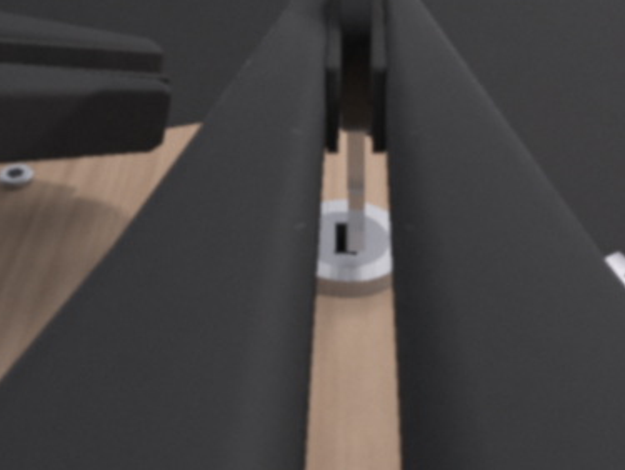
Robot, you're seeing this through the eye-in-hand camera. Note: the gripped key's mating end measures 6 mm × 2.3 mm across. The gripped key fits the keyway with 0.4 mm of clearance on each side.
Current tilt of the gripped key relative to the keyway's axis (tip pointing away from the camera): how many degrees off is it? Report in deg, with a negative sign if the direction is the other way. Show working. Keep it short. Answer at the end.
If it were straight, the gripped key would be seen about 51° from end-on
It's seen about 49° from end-on
Its upper end leans 51 - 49 = 2° closer to the camera, so its tip points farther from the camera
Answer: +2
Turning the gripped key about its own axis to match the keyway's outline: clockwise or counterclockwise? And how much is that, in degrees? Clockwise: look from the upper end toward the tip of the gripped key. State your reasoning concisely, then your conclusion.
Across its tip, its midline runs from x=347, y=247 to x=364, y=247
Matched to the keyway, that would run from x=347, y=247 to x=364, y=247
So it's rolled about 0°
Answer: 0°
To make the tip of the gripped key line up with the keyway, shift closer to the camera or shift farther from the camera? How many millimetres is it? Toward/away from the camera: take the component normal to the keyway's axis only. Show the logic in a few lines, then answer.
Tip at x=356, y=247, keyway at x=345, y=238
Gap along the axis ≈ 1.8 mm
Pushed straight in, it lands at x=355, y=257
Its miss has a component of 18.6 px closer to the camera
Scale that way ≈ 4.75 px/mm
Offset = 18.6 / 4.75 = 3.9 mm
Answer: Farther, 3.9 mm
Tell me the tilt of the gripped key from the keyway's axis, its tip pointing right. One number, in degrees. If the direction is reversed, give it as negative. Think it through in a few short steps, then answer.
Tip at x=356, y=247
30 mm back along its center line: x=356, y=54
If it were straight, that would be at x=370, y=50
The difference has a component of 14.1 px left
At about 8.08 px/mm, that's 14.1 / 8.08 = 1.7 mm
Its upper end leans asin(1.7 / 30) = 3° that way, so its tip points right
Answer: +3
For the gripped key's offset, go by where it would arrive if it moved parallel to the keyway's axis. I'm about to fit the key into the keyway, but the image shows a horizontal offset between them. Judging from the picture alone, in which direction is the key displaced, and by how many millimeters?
Right, 1.5 mm.
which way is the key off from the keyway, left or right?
right
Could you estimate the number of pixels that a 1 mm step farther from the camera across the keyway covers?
4.6
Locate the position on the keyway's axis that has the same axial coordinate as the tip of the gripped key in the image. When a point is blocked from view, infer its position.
x=346, y=228
